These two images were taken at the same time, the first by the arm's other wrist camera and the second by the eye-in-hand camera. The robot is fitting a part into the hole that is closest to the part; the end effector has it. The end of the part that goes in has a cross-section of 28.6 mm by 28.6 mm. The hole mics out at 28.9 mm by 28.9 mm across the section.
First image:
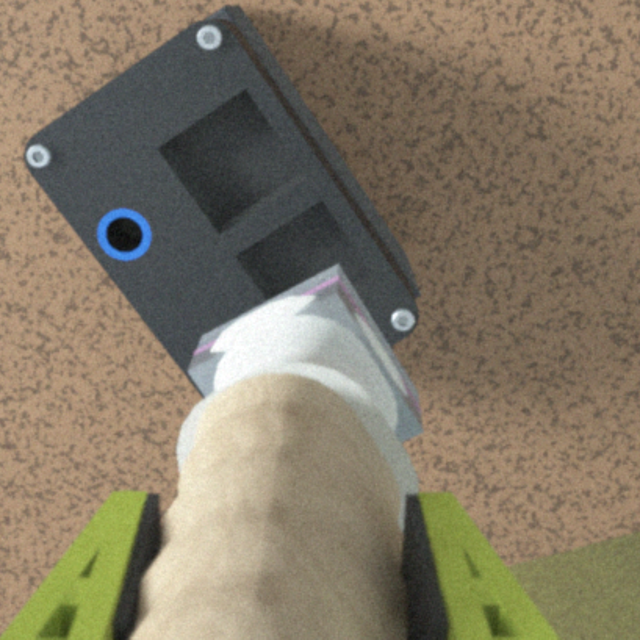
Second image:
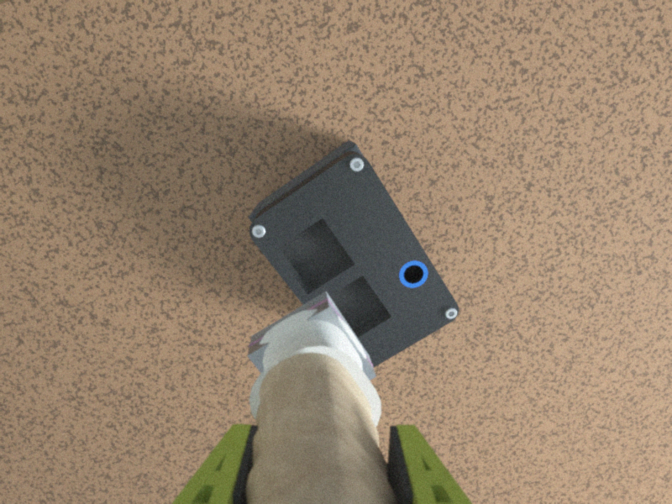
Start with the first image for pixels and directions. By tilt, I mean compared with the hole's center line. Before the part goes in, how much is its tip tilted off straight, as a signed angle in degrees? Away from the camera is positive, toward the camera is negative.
-2°
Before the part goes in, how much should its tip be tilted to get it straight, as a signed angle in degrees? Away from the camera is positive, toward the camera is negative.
+2°
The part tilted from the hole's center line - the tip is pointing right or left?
right
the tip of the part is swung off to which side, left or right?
right
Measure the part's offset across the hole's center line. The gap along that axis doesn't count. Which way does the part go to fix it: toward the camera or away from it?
Away from the camera, 8 mm.
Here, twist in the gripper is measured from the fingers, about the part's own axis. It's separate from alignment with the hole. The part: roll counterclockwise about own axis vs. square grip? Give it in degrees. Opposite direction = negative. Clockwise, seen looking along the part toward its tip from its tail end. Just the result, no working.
+32
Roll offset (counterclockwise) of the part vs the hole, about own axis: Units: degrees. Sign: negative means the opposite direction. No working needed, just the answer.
-3
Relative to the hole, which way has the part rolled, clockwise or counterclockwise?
clockwise
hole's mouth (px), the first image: (307, 270)
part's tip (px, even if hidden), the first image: (310, 359)
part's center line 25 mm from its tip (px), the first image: (301, 444)
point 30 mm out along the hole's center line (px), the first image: (305, 315)
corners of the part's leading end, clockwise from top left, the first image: (209, 333), (337, 265), (411, 386), (285, 447)
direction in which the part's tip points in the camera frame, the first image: [0.06, -0.25, 0.96]
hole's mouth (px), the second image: (315, 257)
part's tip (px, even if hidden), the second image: (311, 343)
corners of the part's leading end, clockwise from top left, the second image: (255, 334), (325, 292), (365, 353), (299, 391)
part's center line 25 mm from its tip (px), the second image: (315, 390)
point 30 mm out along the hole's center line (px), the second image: (315, 281)
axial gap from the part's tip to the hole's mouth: 66 mm
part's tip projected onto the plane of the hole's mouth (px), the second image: (312, 271)
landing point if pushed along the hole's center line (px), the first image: (312, 244)
